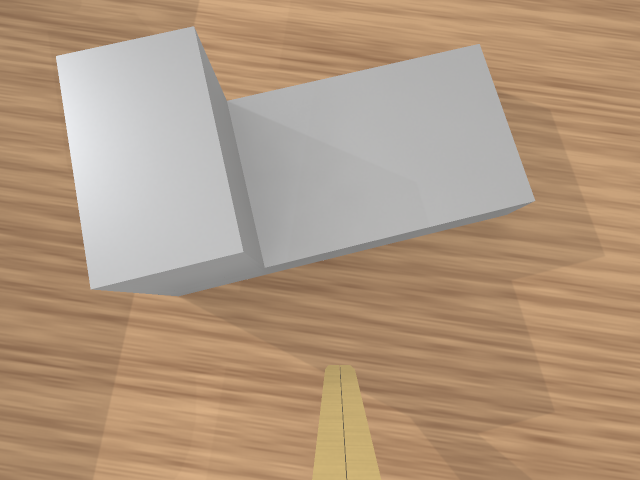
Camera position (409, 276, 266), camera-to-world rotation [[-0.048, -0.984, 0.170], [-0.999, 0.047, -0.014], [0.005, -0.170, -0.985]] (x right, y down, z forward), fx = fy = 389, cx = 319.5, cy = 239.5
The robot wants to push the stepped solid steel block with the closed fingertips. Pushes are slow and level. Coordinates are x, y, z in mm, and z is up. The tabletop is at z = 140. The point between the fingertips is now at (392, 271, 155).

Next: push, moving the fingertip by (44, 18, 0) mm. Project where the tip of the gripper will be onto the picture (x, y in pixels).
(268, 217)

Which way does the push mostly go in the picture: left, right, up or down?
up

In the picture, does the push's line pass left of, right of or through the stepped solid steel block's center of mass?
Left of it

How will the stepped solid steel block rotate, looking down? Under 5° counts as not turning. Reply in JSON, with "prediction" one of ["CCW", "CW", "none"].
{"prediction": "CW"}
